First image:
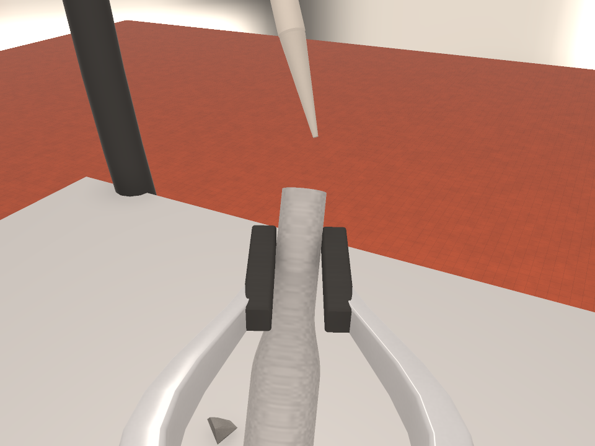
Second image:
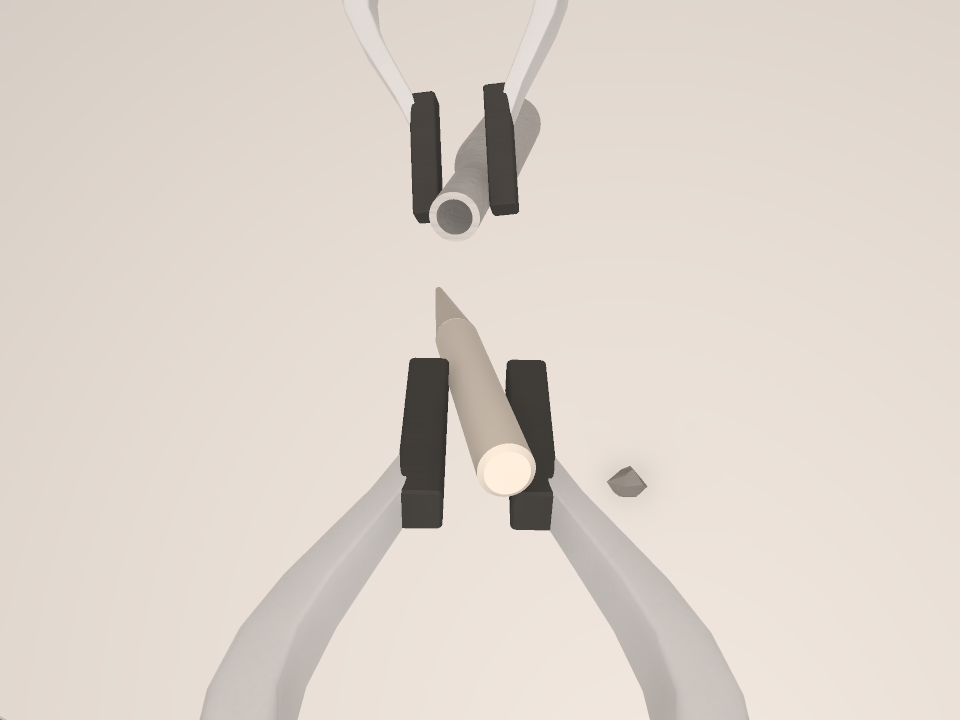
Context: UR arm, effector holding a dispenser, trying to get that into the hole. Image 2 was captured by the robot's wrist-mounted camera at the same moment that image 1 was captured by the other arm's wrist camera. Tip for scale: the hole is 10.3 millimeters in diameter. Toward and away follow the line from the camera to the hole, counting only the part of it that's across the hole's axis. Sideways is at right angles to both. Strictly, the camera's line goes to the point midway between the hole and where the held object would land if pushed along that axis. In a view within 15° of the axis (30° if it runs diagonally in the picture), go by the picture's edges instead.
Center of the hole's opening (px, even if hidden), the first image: (304, 191)
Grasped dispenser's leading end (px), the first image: (315, 137)
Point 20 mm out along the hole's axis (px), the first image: (310, 131)
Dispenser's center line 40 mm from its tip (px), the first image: (290, 27)
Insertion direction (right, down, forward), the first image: [-0.10, 0.99, -0.08]
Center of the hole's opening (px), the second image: (454, 217)
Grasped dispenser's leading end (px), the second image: (438, 290)
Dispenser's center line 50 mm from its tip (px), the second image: (464, 357)
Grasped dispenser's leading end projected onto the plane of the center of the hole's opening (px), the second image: (453, 263)
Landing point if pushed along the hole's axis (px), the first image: (309, 196)

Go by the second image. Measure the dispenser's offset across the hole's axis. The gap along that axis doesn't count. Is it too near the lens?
No

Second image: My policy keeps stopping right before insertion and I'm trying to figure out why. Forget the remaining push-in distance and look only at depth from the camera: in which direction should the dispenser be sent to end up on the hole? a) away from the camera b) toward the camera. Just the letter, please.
b

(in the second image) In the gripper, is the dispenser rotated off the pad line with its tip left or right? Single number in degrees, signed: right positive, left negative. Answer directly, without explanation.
-8

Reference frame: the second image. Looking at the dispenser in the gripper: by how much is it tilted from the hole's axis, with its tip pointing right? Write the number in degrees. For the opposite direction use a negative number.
-13

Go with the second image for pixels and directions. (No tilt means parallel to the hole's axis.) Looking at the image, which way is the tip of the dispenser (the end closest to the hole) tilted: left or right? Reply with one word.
left

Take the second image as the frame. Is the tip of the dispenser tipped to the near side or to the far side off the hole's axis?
Far side
